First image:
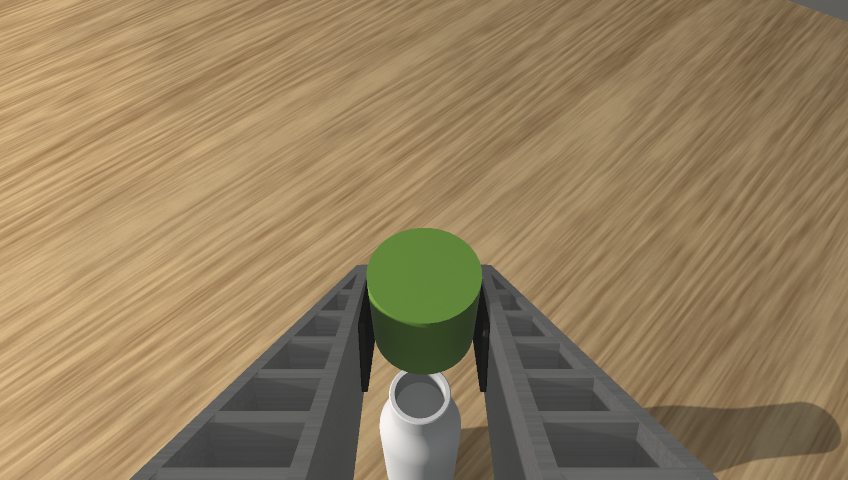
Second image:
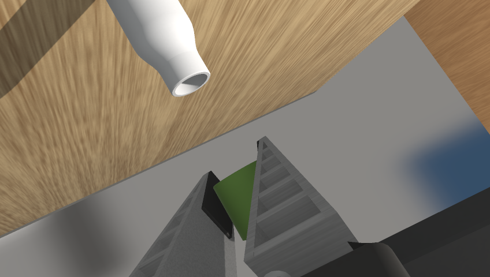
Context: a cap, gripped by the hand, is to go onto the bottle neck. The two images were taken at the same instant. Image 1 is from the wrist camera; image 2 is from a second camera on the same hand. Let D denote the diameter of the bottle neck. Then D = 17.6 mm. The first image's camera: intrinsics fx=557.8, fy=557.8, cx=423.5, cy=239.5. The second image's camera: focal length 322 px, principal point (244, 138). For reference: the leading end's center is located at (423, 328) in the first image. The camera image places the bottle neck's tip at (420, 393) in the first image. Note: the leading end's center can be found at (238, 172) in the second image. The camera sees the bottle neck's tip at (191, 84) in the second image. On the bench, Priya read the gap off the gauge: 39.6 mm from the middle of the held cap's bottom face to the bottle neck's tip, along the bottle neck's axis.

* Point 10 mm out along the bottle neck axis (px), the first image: (419, 378)
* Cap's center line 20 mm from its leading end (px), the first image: (424, 278)
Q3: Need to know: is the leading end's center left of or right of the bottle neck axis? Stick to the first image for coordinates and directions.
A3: Right
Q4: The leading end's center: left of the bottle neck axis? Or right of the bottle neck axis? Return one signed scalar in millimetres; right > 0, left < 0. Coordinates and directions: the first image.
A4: +1.0
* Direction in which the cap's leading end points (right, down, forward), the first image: [0.00, 0.61, 0.79]
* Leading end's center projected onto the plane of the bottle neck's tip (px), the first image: (423, 397)
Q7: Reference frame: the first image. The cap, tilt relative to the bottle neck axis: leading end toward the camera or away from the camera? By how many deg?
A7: 0 degrees
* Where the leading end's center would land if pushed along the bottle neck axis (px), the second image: (188, 85)
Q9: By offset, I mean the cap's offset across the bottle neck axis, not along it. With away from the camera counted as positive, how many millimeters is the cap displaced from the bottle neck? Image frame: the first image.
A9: -1.4 mm
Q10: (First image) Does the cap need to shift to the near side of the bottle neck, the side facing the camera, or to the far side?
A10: far
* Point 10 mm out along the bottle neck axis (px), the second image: (203, 105)
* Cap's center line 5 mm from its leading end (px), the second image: (245, 183)
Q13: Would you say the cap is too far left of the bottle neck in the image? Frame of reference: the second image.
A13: Yes
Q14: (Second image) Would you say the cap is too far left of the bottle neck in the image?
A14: Yes
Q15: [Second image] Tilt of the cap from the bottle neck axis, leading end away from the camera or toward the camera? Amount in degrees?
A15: 0 degrees
